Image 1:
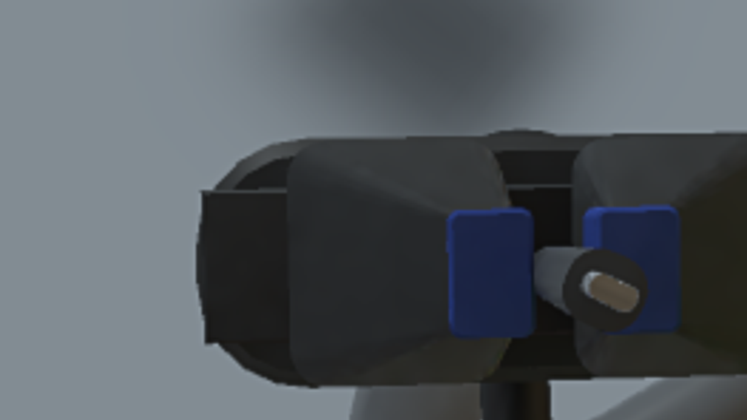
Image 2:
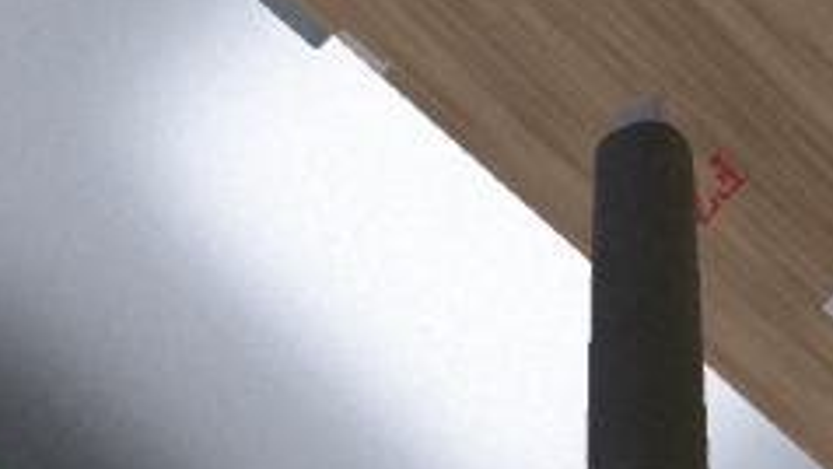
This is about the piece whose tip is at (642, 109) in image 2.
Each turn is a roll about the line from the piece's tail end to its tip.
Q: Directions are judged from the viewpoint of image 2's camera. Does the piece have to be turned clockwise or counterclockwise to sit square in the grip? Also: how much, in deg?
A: 26° clockwise

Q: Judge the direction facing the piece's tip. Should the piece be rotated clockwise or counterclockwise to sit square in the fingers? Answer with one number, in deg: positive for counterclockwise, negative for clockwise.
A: 26
